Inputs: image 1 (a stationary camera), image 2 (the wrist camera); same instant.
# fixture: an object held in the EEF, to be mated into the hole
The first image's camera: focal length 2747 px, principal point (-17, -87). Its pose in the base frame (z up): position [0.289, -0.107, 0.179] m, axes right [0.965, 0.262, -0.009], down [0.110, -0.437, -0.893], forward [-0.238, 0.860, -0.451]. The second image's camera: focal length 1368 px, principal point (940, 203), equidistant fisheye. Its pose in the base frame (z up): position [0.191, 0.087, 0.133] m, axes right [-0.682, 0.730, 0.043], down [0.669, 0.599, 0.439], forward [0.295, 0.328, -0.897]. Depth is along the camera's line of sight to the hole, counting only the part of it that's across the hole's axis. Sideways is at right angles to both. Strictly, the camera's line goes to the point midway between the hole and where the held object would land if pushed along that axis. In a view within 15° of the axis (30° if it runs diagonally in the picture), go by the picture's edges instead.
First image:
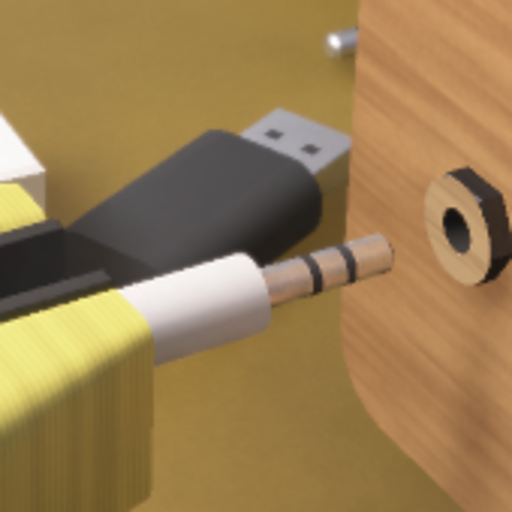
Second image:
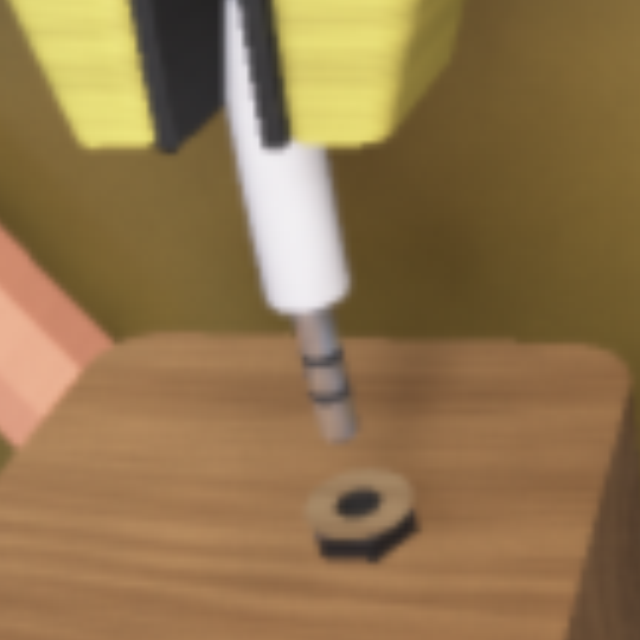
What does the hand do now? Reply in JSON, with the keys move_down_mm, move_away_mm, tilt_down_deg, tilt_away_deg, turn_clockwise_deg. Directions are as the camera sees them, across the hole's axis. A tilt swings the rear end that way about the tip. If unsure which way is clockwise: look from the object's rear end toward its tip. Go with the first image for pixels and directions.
{"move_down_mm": 0.0, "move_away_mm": 0.0, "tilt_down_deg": 0, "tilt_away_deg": 0, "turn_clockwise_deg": 0}
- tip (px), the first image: (386, 251)
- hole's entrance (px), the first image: (457, 230)
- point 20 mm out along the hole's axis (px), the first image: (263, 289)
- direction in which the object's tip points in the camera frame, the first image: [0.90, -0.21, 0.39]
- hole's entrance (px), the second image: (358, 503)
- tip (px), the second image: (341, 434)
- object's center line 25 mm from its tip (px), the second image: (282, 161)
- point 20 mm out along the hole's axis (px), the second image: (311, 304)
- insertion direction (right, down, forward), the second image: [-0.02, 0.90, 0.44]
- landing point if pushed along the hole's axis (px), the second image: (358, 504)
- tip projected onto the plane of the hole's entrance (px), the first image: (457, 230)
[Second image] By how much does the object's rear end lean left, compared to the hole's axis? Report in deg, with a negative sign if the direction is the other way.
0.0
